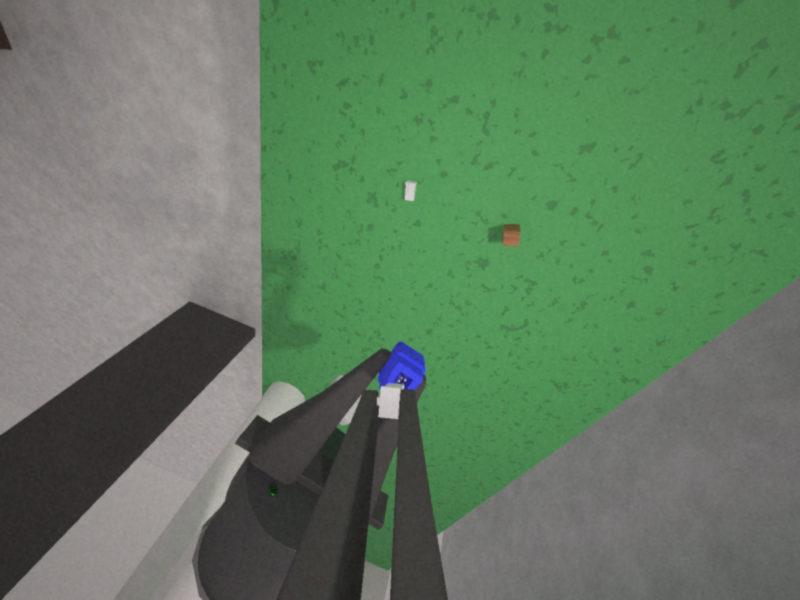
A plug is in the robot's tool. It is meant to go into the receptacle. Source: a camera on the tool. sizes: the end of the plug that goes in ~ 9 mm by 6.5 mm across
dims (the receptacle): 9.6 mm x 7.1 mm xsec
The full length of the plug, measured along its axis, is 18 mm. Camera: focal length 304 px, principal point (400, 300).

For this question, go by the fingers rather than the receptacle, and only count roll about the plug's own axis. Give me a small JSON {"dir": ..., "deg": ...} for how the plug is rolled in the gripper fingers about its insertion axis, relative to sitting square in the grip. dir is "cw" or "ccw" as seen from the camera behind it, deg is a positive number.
{"dir": "cw", "deg": 5.8}
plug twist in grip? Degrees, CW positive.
+5.8°
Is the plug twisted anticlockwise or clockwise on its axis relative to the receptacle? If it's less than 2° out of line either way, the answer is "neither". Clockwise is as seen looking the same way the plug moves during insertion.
Anticlockwise
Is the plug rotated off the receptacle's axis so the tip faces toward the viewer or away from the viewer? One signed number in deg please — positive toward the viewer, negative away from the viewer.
-20.2
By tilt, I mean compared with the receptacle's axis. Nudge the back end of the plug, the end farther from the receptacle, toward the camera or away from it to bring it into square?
Away from it
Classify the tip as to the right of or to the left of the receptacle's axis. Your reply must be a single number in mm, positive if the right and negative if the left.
-1.9
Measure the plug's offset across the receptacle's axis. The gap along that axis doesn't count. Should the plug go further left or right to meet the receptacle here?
right
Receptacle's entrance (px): (400, 383)
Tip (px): (395, 394)
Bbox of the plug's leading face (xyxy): [387, 383, 404, 406]
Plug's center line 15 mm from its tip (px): (390, 401)
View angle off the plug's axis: 11.1°
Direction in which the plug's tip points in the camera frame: [0.11, 0.15, 0.98]
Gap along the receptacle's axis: 10.6 mm
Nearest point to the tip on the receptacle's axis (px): (400, 396)
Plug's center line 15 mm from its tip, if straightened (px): (393, 415)
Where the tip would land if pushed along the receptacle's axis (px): (396, 382)
